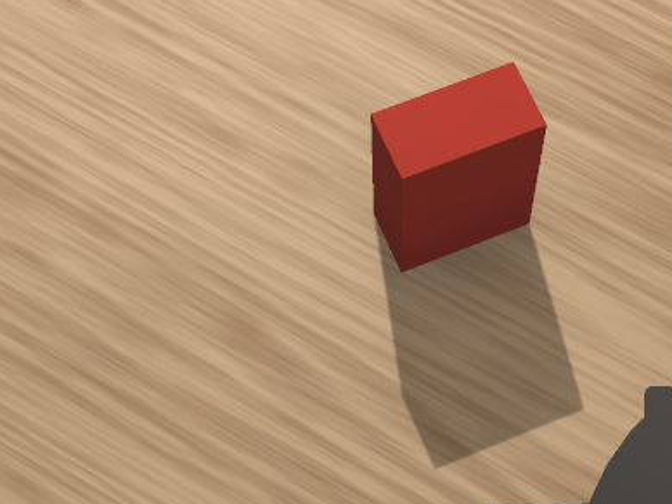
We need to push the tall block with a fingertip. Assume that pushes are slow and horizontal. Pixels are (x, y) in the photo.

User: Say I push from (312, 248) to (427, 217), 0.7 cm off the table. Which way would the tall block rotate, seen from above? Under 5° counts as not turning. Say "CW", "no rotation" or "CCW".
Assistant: no rotation
